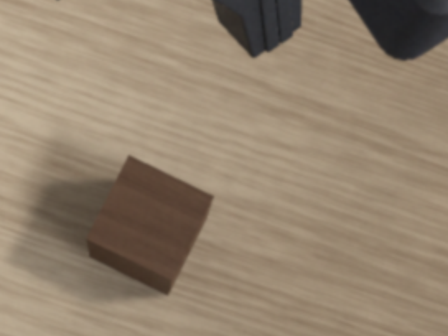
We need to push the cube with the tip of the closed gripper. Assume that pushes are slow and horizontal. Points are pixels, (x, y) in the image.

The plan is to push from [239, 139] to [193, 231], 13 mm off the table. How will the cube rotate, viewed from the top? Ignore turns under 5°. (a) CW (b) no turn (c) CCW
a
